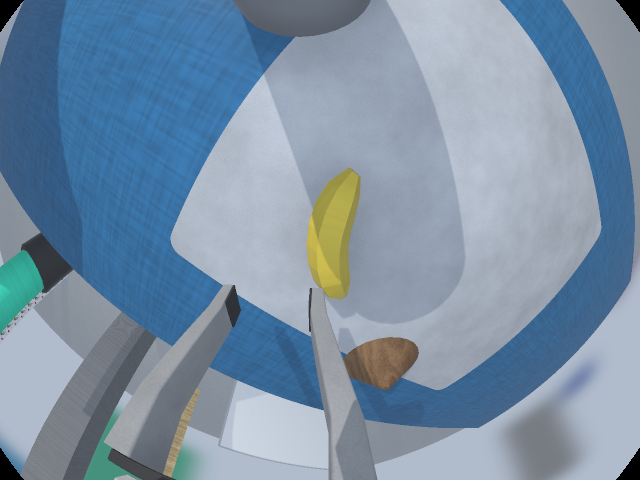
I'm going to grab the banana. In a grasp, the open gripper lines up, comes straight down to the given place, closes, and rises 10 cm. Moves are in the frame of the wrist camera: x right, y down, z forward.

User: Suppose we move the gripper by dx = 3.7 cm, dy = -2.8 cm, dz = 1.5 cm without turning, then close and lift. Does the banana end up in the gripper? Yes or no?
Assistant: Yes

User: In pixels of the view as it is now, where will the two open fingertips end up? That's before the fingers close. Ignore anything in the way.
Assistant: [297, 253] and [366, 253]

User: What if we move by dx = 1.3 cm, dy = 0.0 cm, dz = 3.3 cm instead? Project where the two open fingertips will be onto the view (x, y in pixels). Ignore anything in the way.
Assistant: [268, 288] and [329, 290]
